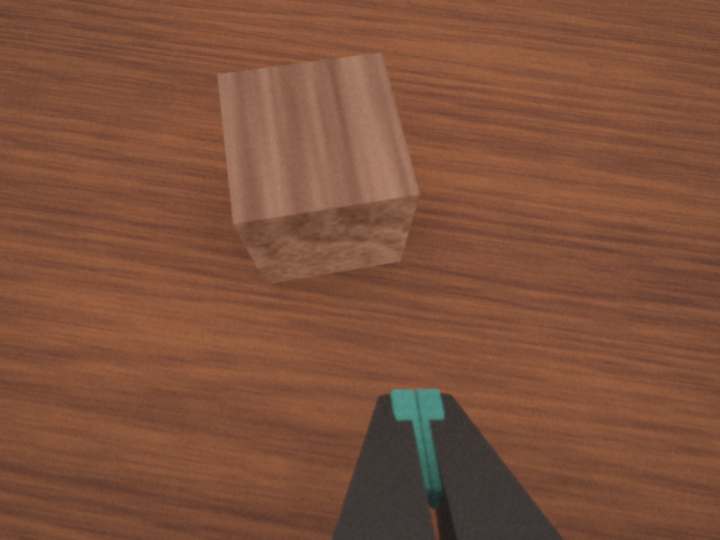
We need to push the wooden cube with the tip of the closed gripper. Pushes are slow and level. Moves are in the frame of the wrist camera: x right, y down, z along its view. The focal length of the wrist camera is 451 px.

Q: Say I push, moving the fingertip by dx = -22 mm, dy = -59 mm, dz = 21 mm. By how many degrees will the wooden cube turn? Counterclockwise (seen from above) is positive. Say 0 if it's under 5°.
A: 0
